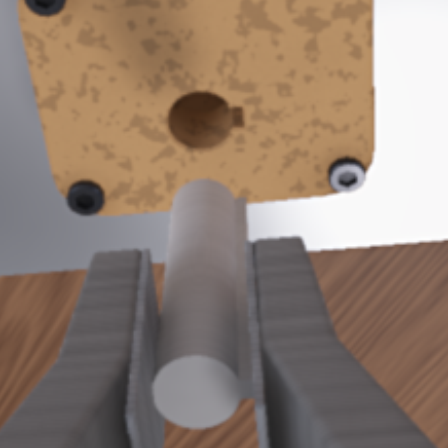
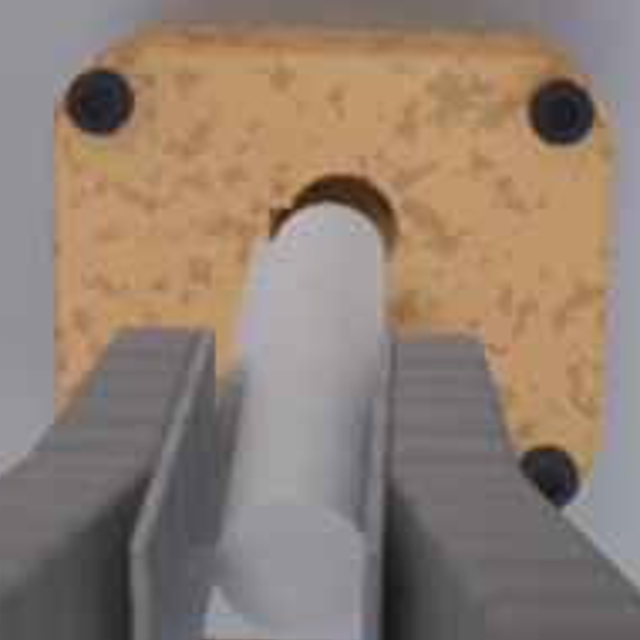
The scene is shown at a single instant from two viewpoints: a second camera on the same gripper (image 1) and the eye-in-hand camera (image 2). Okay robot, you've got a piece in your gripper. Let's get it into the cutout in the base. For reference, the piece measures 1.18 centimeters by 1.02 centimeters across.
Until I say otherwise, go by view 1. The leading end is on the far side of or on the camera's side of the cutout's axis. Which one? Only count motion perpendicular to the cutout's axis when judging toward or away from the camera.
far side
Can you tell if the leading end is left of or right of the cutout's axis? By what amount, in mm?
right, 0.4 mm
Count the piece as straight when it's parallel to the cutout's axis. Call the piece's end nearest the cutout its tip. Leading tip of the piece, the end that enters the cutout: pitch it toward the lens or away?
Toward the lens
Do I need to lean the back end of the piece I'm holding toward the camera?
No.
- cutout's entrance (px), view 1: [200, 121]
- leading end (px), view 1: [204, 208]
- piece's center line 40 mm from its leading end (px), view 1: [198, 357]
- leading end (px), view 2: [328, 255]
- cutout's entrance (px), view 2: [341, 230]
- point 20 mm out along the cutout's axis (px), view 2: [329, 288]
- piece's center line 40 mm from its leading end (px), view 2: [299, 506]
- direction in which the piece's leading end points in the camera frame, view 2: [0.01, -0.33, 0.94]
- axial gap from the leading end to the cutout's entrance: 20.9 mm
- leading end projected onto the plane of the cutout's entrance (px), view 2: [340, 197]
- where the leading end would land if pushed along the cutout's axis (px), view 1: [203, 138]
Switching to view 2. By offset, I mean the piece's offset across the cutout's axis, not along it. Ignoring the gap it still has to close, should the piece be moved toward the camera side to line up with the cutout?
No
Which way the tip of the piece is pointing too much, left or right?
It points too much to the left.
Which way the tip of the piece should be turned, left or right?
It should be turned to the right.
